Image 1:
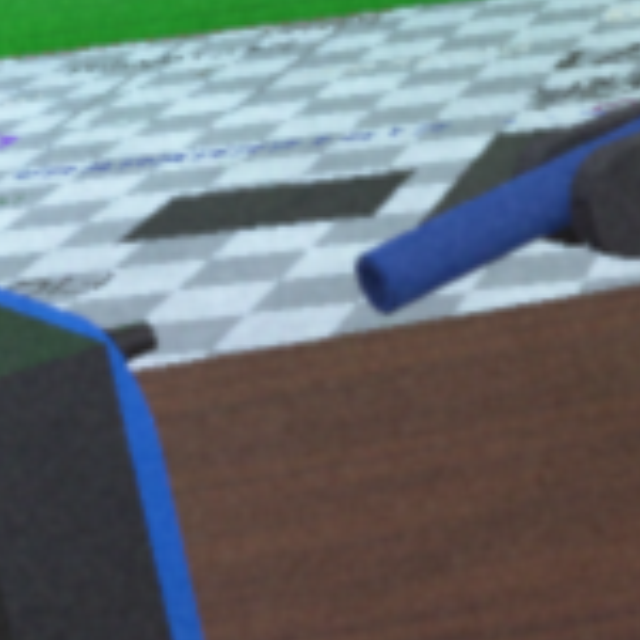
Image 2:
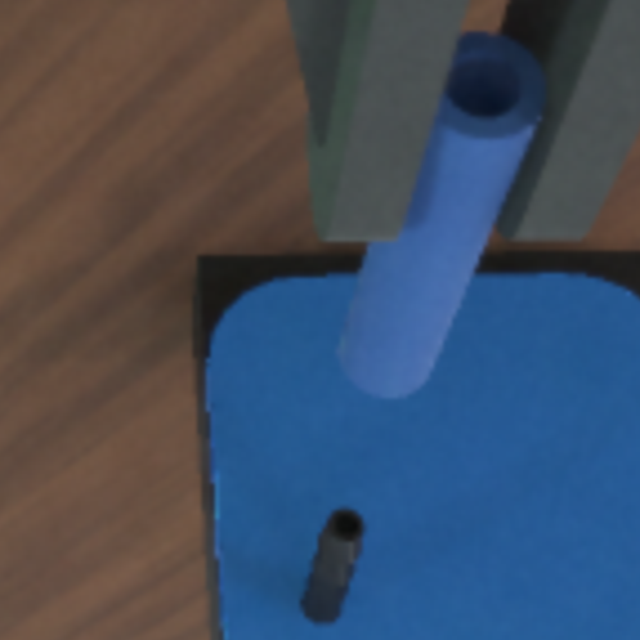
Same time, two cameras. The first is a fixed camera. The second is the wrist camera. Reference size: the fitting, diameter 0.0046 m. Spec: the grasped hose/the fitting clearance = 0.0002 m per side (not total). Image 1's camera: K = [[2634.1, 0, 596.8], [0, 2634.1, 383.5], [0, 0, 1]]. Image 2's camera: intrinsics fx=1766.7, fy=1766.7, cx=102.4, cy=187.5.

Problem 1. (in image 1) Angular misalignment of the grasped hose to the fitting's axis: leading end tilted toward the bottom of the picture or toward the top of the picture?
down

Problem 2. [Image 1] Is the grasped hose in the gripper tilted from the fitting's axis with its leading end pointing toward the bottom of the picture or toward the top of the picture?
down

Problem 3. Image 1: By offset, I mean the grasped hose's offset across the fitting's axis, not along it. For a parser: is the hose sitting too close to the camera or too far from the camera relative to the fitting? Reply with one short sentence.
It is too far from the camera.

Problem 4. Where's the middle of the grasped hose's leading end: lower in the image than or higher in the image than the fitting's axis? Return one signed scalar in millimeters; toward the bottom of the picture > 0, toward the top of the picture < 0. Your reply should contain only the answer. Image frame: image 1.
2.5
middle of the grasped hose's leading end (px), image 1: x=373, y=285
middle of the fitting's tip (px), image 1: x=150, y=335
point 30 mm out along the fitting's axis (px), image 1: x=375, y=262
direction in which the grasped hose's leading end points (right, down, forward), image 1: [-0.77, 0.42, -0.49]
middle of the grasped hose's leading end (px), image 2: x=385, y=355
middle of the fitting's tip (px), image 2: x=346, y=524
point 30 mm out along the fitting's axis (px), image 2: x=390, y=377
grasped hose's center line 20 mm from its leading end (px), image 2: x=421, y=254
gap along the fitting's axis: 29.2 mm
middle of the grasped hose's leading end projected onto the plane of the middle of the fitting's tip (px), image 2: x=343, y=500
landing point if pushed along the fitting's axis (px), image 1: x=154, y=357
